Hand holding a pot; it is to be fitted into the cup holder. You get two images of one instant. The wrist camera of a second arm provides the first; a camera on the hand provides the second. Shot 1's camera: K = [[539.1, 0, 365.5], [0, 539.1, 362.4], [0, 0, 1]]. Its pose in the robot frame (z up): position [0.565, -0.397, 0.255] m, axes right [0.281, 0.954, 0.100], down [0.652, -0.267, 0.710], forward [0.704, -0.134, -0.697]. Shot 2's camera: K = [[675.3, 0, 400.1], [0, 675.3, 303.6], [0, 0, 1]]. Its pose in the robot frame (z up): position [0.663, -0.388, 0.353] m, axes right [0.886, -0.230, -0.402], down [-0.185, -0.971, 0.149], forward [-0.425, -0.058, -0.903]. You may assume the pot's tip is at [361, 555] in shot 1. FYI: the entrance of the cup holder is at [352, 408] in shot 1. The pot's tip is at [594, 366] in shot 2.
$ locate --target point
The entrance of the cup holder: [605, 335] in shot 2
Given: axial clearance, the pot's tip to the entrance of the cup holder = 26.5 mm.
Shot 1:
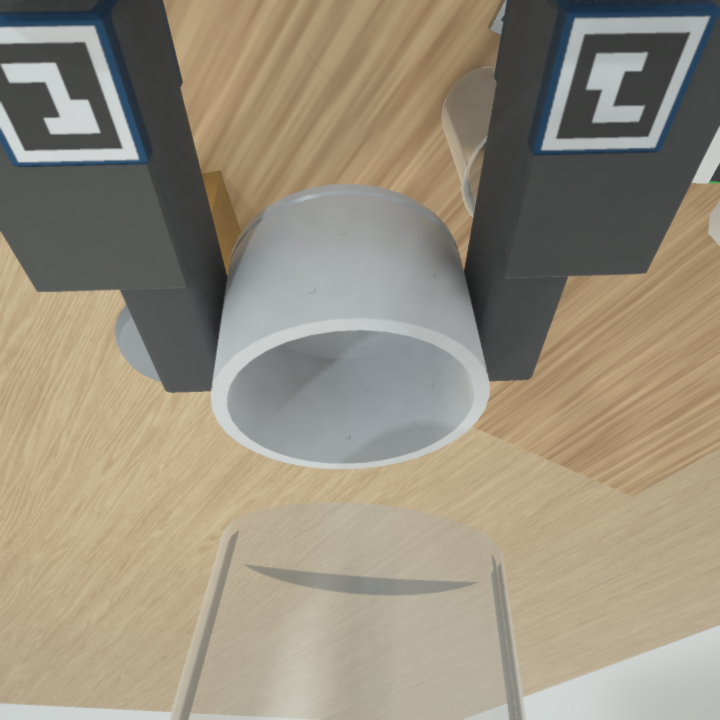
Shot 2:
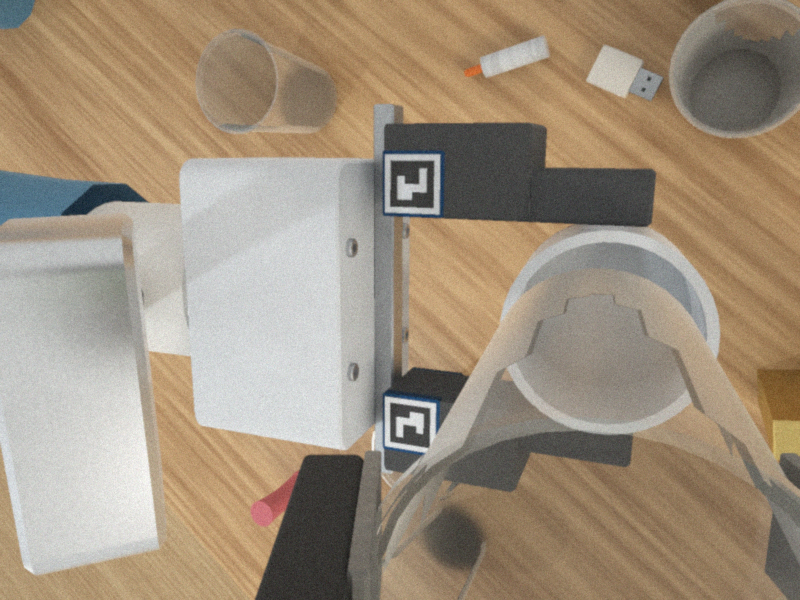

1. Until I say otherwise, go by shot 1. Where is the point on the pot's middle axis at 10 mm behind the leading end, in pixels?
[356, 630]
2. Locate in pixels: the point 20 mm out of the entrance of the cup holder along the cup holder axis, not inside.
[356, 517]
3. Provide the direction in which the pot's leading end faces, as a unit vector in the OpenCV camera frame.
[0.07, -0.81, 0.59]
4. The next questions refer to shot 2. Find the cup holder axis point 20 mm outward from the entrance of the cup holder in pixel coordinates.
[606, 360]
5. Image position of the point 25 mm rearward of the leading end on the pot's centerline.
[594, 429]
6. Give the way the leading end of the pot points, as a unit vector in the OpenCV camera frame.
[0.26, -0.32, 0.91]
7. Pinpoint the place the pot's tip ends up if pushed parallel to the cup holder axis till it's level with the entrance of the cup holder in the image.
[595, 333]
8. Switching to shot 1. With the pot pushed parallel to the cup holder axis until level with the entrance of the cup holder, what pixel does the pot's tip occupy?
[353, 402]
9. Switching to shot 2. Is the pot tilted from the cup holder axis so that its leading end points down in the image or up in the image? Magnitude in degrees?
7° up
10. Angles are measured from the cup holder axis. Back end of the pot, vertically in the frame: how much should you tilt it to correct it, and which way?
7°, up
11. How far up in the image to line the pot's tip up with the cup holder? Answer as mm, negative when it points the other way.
-0.4
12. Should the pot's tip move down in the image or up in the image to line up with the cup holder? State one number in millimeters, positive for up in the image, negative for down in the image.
-0.4
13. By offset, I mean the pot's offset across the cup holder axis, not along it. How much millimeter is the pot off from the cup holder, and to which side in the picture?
2.3 mm to the left
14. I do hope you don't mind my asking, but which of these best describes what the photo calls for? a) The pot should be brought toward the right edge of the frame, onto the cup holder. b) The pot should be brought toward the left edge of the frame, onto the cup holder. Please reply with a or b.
a
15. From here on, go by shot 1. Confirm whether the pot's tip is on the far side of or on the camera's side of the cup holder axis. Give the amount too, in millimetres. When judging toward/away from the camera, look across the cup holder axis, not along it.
2.3 mm to the camera's side
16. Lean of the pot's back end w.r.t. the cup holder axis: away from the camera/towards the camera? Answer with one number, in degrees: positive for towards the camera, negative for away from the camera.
0
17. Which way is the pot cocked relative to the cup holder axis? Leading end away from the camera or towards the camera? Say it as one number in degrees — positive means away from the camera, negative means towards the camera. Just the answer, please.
0
